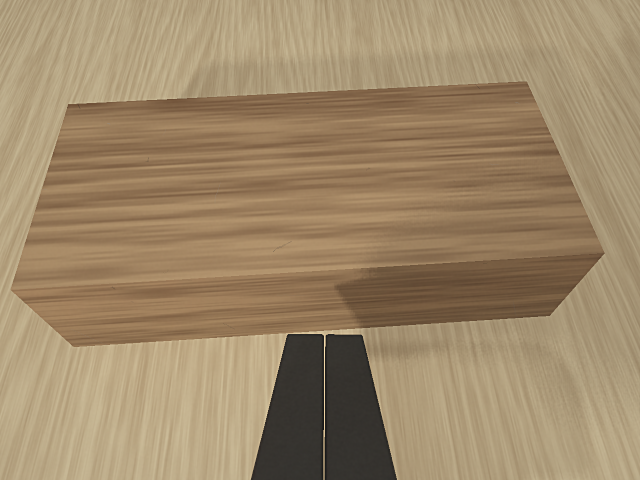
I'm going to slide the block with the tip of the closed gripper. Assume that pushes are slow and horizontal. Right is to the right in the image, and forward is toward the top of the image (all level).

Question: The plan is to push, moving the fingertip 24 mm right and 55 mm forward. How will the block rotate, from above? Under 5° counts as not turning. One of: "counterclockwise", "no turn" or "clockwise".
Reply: counterclockwise
